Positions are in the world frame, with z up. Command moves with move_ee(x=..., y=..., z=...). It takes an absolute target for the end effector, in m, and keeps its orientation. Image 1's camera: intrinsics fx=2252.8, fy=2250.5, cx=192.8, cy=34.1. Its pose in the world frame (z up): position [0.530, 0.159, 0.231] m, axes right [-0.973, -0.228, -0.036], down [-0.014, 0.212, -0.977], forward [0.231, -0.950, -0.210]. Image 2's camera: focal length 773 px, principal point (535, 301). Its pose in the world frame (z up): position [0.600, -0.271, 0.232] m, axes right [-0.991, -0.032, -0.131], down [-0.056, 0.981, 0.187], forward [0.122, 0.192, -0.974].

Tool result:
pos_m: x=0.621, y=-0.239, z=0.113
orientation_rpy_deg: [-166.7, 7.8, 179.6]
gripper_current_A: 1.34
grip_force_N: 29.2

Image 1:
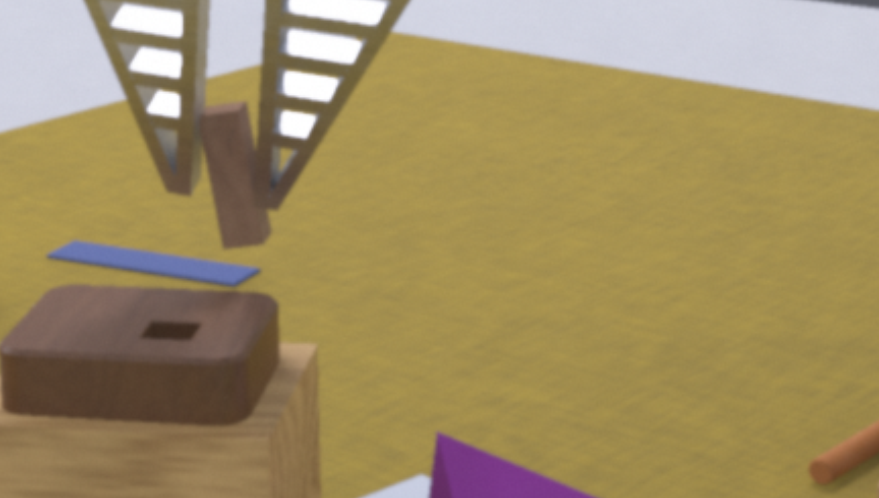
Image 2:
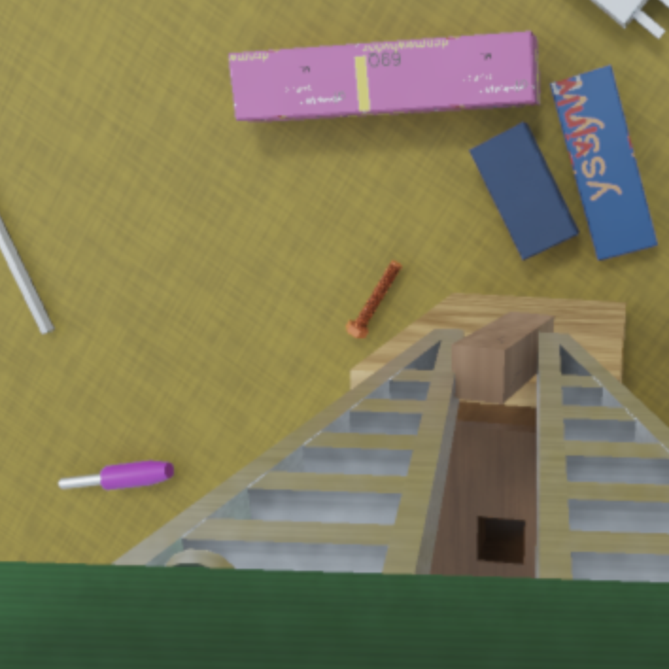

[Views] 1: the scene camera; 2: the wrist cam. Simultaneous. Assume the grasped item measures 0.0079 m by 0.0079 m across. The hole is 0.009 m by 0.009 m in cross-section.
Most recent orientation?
[-166.7, 7.8, 179.6]

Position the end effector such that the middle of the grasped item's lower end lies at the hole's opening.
move_ee(x=0.626, y=-0.198, z=0.110)
